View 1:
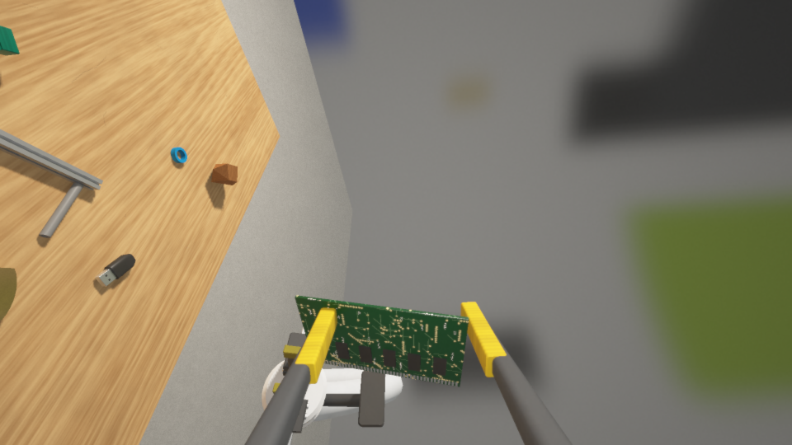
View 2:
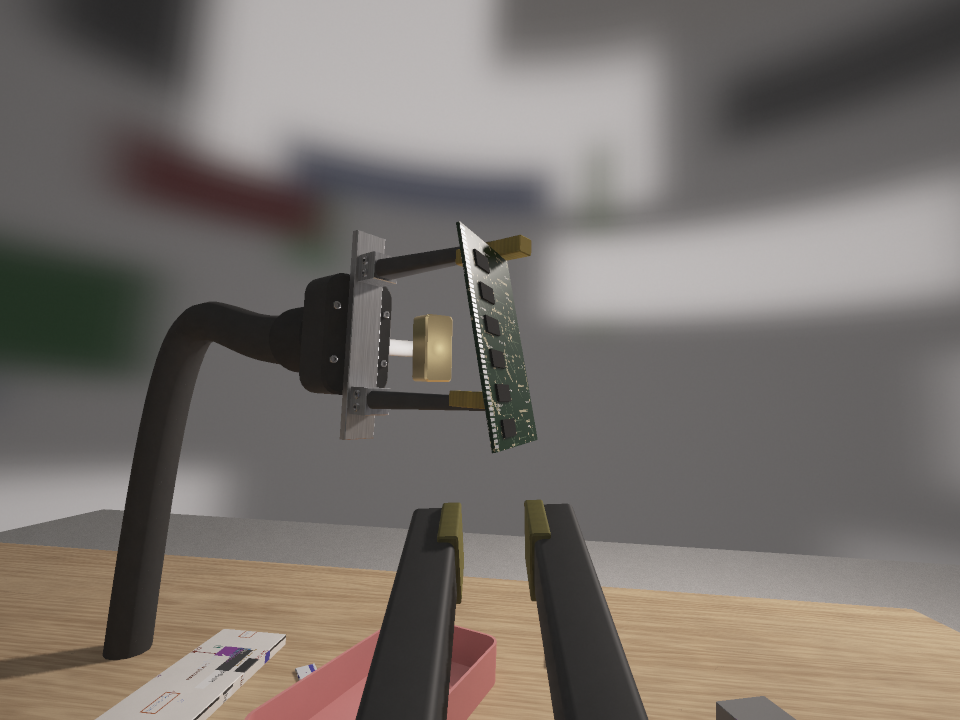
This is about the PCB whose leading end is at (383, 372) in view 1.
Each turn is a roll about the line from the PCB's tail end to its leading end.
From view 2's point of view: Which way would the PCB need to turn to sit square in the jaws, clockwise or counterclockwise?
clockwise

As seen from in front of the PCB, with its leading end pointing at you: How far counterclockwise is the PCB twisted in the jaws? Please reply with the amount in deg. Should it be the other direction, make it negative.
12

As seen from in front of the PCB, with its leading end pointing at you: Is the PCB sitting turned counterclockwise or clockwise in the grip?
counterclockwise

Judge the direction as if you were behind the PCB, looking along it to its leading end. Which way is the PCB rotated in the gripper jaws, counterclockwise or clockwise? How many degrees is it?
clockwise, 12°

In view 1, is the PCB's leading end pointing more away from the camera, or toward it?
away

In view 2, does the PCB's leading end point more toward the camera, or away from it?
toward
